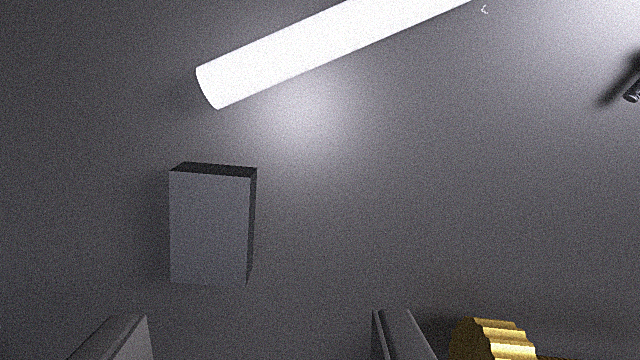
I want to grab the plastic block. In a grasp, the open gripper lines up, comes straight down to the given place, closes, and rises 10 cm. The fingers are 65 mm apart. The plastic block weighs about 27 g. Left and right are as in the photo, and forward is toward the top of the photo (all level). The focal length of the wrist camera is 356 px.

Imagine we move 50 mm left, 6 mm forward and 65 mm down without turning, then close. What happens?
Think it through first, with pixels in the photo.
Open fingertips: [103, 233] and [243, 231]
Their height above the table: 4 mm
Way in: a finger hits the plastic block at [241, 263].
Answer: A finger hits the plastic block on the way in.
